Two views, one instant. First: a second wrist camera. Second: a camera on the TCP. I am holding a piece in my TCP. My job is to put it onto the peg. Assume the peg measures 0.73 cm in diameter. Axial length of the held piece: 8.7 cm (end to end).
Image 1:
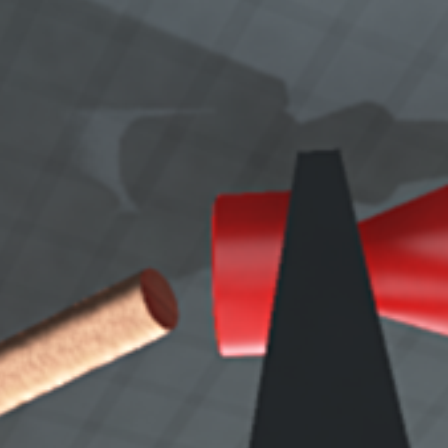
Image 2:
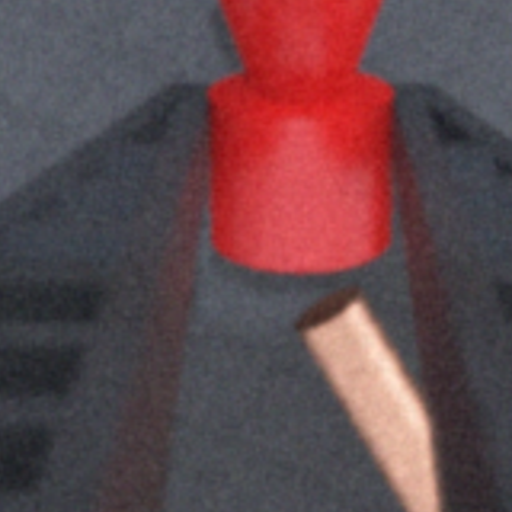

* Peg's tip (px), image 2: (327, 308)
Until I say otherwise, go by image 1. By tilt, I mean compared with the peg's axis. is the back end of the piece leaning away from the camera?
yes
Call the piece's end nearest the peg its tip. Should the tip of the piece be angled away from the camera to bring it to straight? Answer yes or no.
yes
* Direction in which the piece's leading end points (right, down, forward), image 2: [0.00, 0.97, 0.25]
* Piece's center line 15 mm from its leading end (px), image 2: (300, 88)
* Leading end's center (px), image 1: (219, 273)
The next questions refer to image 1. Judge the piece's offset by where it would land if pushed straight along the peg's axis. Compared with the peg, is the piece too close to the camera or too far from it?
Too far
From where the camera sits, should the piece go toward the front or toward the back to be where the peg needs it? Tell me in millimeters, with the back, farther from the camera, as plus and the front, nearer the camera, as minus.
-1.1 mm
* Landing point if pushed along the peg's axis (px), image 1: (165, 300)
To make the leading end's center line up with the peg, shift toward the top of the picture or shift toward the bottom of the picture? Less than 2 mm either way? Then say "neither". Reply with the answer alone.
neither
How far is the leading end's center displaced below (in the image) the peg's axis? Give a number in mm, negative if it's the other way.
+0.4
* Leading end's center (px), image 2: (300, 239)
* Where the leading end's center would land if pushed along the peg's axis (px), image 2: (337, 301)
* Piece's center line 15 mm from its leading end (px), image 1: (355, 265)
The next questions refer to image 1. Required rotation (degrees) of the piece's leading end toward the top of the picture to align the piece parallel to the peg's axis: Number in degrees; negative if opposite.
-22
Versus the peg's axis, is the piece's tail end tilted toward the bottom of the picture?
Yes
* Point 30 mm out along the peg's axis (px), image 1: (392, 184)
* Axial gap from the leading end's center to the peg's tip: 7.3 mm
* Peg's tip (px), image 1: (159, 299)
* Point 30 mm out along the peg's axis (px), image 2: (171, 44)
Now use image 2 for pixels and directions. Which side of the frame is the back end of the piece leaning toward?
Right
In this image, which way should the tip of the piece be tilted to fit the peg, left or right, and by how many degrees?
Right, 28 degrees
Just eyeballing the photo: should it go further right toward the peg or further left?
It should go further left.
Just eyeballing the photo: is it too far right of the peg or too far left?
It's too far right.
